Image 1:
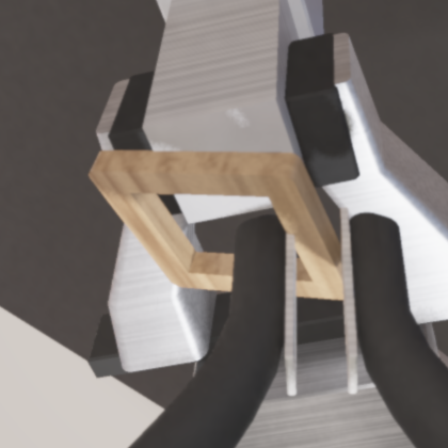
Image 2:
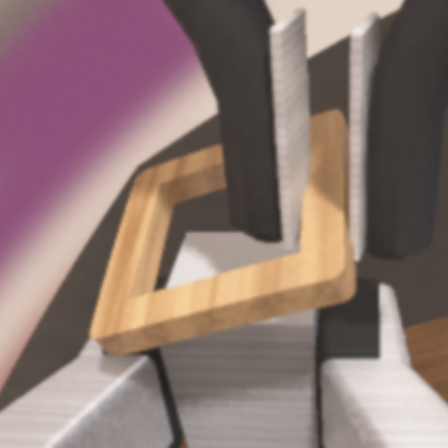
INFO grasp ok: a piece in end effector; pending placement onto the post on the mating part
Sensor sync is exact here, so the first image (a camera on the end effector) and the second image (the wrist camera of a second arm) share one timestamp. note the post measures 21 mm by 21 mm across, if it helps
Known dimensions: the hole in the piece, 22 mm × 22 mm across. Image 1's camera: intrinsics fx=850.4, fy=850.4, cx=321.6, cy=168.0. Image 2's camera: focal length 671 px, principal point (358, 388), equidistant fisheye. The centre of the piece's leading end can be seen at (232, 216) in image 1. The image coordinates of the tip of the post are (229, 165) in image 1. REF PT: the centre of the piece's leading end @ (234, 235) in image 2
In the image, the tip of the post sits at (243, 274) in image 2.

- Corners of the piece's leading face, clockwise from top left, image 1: (95, 148), (298, 151), (357, 277), (182, 266)
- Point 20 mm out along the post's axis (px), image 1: (220, 258)
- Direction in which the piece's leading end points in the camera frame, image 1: [0.23, -0.79, 0.57]
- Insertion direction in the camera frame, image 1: [-0.02, -0.65, 0.76]
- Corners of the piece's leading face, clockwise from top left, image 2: (151, 192), (351, 131), (356, 301), (106, 360)
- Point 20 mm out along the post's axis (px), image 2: (228, 145)
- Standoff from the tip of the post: 8.6 mm
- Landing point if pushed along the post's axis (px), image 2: (241, 287)
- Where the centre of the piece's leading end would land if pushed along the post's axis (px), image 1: (235, 179)

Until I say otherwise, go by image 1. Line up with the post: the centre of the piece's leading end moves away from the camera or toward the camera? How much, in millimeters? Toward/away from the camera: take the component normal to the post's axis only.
2.8 mm toward

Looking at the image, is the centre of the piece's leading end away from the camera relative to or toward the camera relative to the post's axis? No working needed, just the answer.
Away

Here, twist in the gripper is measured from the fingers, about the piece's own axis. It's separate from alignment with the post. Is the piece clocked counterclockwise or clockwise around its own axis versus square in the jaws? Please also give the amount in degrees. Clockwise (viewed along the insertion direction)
16 deg counterclockwise

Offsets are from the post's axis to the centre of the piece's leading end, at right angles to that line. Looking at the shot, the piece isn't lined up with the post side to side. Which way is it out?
Right

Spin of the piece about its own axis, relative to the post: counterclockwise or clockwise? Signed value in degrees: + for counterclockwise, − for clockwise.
1

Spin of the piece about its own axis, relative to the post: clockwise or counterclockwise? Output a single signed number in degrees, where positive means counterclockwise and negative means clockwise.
1

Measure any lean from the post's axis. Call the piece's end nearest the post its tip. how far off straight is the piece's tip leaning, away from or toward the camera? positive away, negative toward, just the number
-15°

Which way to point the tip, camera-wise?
Away from the camera.

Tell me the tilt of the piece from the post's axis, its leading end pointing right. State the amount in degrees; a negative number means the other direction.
13

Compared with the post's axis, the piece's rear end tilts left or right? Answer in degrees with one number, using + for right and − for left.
-13

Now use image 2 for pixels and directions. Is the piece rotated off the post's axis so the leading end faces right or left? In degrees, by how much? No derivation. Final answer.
19 deg right

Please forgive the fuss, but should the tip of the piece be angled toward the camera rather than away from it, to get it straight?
Yes

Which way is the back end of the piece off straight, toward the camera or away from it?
Toward the camera, by 5°.
